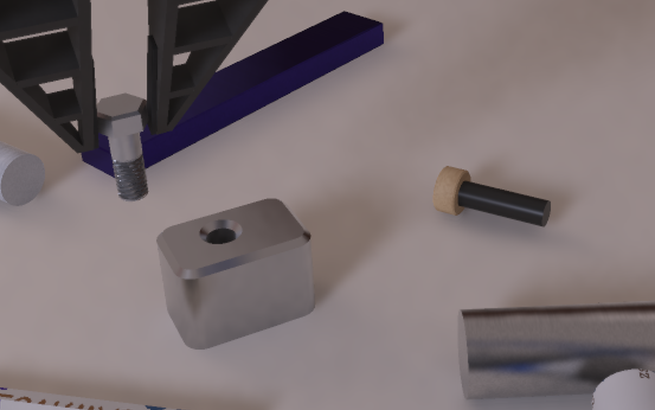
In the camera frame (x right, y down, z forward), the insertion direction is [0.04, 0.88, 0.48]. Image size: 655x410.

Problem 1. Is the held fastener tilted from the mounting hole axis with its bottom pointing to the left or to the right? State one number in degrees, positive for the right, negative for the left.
0

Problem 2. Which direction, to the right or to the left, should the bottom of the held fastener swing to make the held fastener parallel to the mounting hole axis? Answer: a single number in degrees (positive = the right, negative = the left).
0

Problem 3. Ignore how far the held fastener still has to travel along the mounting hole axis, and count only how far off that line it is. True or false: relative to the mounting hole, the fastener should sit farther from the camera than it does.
True

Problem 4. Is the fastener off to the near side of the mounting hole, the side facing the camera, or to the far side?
near

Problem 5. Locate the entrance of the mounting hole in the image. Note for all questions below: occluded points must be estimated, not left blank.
(220, 231)

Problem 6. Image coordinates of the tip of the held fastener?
(133, 194)

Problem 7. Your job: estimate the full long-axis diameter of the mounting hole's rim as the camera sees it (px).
30

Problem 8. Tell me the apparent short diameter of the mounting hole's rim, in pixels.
17

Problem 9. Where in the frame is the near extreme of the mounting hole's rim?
(222, 240)

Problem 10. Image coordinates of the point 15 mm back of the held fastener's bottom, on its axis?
(125, 143)

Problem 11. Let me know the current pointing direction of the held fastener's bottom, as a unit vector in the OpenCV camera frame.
[0.04, 0.88, 0.48]

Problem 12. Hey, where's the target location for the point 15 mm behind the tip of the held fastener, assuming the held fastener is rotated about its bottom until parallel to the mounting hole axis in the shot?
(125, 143)
